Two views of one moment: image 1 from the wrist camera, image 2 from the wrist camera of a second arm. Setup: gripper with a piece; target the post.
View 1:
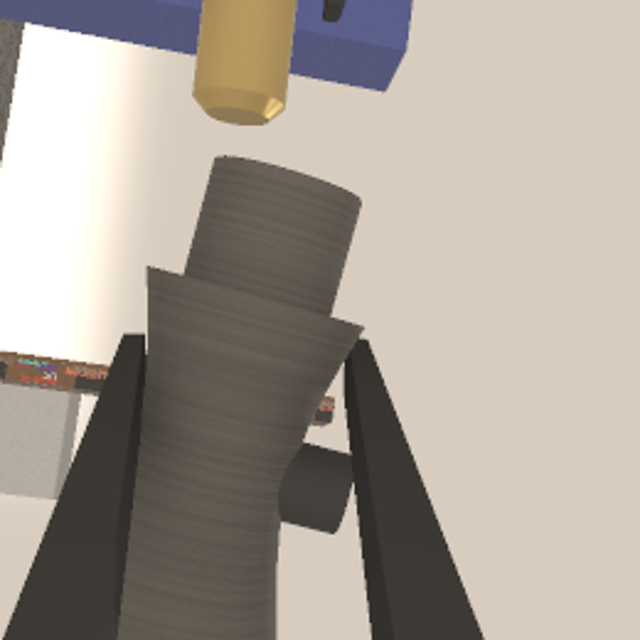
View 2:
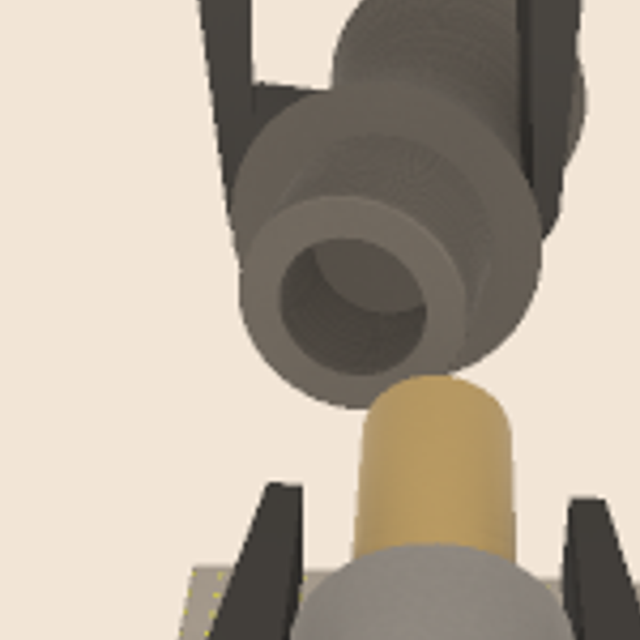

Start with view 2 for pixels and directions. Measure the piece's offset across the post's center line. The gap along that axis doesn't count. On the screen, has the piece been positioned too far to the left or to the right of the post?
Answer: It has been positioned too far to the left.
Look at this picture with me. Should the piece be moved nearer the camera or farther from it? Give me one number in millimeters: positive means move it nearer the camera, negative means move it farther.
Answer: -5.8 mm
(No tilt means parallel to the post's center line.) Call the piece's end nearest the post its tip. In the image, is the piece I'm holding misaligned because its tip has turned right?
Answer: No
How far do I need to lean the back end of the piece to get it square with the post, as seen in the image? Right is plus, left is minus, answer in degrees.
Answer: -9°
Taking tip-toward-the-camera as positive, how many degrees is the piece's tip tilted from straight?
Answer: 4 degrees
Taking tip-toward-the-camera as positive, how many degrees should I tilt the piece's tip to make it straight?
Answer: -4 degrees
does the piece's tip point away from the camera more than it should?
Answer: no
